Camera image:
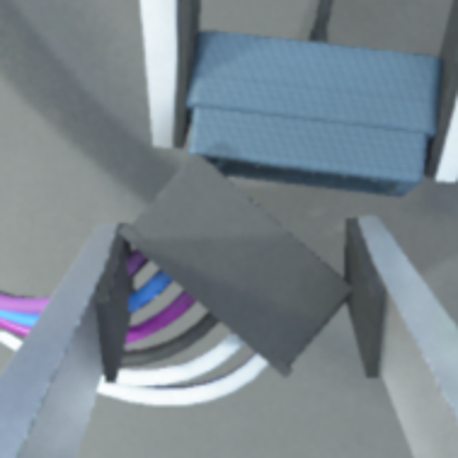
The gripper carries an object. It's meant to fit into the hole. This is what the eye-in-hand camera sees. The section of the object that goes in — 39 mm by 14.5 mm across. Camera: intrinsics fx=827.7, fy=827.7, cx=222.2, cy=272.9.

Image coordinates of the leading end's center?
[274, 223]
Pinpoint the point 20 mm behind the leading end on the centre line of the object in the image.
[205, 302]
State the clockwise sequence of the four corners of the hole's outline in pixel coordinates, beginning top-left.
[201, 158], [407, 182], [393, 194], [205, 172]
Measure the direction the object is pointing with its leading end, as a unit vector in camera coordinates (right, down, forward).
[0.66, -0.75, 0.01]
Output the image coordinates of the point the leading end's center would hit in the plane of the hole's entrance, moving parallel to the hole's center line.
[281, 166]
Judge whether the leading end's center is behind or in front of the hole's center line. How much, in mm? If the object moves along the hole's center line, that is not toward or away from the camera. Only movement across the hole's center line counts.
Hard to tell from this view: somewhere between 14.0 mm in front and 2.0 mm in front. A closer look or another angle would help.
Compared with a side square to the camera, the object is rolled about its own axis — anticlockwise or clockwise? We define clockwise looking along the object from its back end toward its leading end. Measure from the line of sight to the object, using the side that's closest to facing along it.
anticlockwise
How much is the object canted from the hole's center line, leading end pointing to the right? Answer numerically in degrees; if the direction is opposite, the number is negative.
34
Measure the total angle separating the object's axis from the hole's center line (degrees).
34 degrees
